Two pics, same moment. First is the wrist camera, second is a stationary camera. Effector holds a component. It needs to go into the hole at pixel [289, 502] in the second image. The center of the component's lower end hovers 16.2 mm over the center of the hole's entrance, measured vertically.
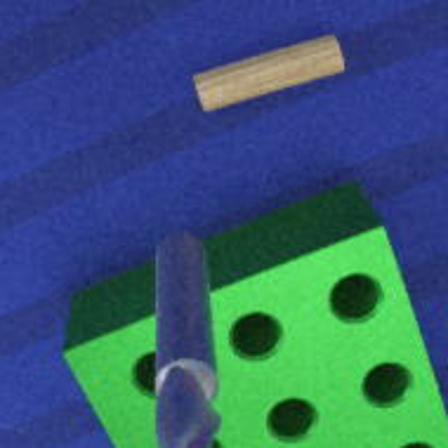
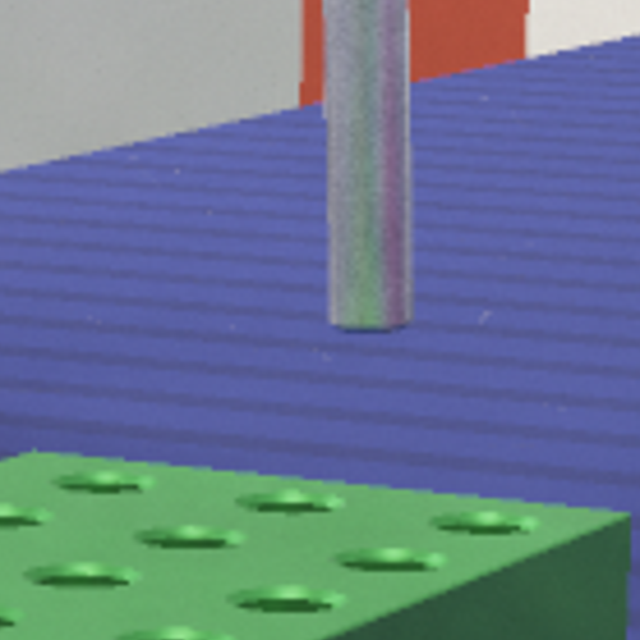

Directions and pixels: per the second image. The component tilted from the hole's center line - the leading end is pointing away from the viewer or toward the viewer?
away
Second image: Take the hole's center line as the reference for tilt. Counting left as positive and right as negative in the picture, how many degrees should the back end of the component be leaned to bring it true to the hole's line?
-3°
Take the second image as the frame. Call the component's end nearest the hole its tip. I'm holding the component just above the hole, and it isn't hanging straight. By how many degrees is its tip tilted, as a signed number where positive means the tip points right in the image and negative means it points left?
3°
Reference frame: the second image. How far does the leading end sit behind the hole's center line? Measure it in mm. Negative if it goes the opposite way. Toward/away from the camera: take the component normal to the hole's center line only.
31.6
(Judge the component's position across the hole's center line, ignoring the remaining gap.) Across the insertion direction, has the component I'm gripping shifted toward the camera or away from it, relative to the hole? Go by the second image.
It has shifted away from the camera.
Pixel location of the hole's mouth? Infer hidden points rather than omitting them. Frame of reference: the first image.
(256, 337)
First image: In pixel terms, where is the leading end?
(180, 252)
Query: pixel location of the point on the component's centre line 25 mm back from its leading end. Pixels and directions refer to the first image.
(183, 309)
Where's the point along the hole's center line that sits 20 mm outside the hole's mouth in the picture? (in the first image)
(264, 378)
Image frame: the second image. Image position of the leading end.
(372, 327)
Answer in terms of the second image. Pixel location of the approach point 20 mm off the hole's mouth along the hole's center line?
(293, 335)
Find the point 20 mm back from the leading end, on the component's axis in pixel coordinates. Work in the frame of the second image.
(369, 167)
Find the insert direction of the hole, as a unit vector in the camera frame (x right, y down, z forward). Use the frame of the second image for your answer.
[0.01, 0.96, 0.27]
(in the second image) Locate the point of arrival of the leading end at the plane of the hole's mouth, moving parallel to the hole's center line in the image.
(368, 456)
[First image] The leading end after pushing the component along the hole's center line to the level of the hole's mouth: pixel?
(179, 226)
